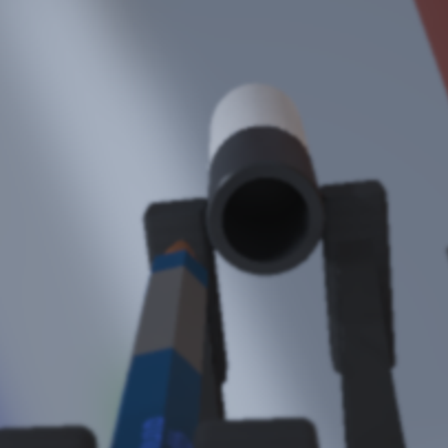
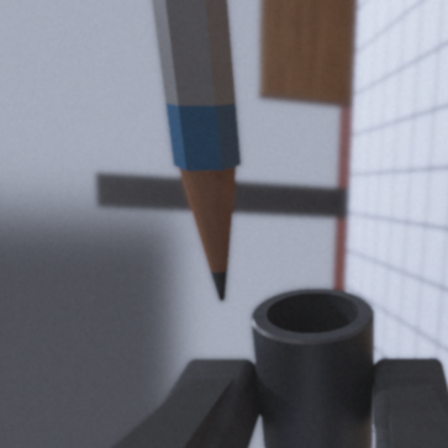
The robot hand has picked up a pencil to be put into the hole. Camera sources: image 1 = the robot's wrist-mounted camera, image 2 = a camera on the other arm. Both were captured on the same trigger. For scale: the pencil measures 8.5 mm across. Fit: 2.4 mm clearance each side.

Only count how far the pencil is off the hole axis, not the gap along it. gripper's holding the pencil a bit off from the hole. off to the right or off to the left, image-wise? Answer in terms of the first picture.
to the left
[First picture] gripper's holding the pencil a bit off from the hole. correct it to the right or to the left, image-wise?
to the right
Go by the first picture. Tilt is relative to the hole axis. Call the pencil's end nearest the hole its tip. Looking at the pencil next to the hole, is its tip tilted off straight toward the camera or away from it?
Its tip is tilted off away from the camera.
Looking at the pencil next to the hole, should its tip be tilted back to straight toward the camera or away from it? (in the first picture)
Its tip should be tilted back toward the camera.
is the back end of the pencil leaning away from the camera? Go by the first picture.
no
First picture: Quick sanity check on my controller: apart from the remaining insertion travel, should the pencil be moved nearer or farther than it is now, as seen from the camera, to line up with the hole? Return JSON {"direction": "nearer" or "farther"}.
{"direction": "nearer"}
